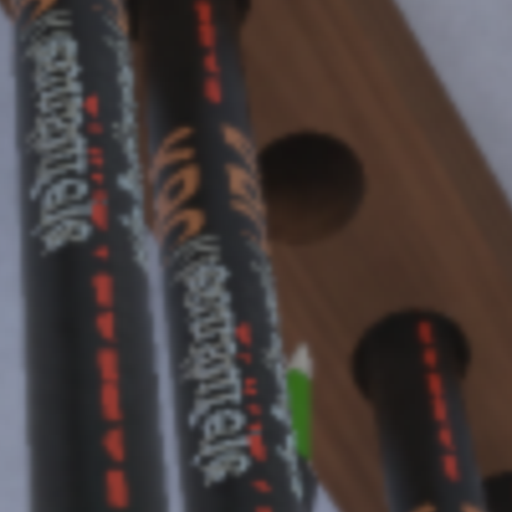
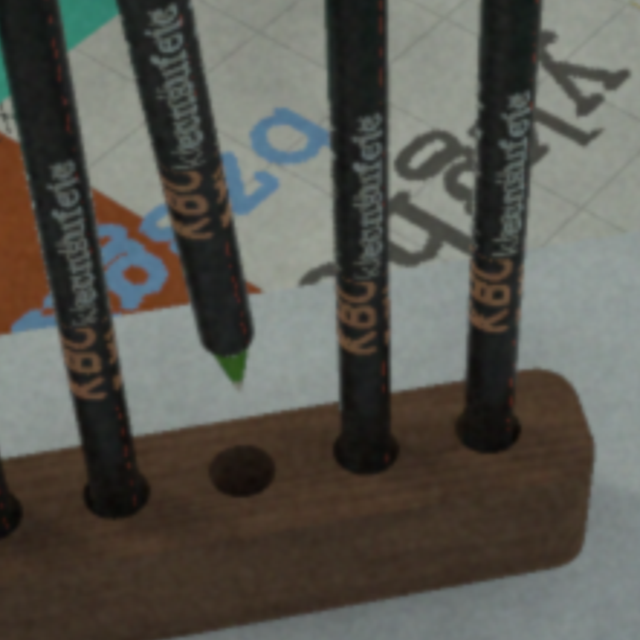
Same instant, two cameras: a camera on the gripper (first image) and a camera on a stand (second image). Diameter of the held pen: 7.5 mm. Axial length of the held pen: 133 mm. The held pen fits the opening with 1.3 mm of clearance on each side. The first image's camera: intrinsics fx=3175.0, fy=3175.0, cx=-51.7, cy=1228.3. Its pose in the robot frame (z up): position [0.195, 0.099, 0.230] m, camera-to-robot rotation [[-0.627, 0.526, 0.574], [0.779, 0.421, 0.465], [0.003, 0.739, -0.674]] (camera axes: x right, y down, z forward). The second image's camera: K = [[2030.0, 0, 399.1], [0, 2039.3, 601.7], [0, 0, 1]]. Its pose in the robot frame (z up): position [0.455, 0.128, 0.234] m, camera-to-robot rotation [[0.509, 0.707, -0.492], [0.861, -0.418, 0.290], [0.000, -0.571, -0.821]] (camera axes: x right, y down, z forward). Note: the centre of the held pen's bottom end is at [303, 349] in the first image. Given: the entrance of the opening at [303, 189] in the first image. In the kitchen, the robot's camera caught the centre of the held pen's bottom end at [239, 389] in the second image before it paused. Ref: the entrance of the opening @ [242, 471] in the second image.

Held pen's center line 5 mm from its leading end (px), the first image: [292, 388]
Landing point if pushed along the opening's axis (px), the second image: [248, 481]
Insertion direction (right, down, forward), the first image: [0.00, -0.74, 0.67]

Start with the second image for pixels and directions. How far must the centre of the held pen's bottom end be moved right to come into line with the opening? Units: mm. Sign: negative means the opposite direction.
-1

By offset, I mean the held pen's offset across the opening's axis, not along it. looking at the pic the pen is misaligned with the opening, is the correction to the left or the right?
to the left
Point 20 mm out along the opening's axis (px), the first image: [323, 325]

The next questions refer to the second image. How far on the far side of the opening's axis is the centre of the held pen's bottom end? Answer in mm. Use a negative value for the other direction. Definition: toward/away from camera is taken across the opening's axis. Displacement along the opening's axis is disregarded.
-2

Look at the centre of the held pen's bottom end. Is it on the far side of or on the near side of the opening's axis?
Near side
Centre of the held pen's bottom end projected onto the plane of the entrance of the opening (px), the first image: [283, 207]

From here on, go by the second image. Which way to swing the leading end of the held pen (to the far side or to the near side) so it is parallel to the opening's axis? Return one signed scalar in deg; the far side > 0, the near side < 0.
-14

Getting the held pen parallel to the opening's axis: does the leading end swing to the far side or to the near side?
Near side

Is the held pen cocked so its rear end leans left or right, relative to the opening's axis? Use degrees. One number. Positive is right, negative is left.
-3

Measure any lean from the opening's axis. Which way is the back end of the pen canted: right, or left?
It's canted left.
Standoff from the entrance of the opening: 21 mm
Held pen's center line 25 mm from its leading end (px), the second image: [219, 300]
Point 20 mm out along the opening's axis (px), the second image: [233, 382]

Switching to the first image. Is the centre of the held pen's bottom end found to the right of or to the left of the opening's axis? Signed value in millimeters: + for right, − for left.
-2

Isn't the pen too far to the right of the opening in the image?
No
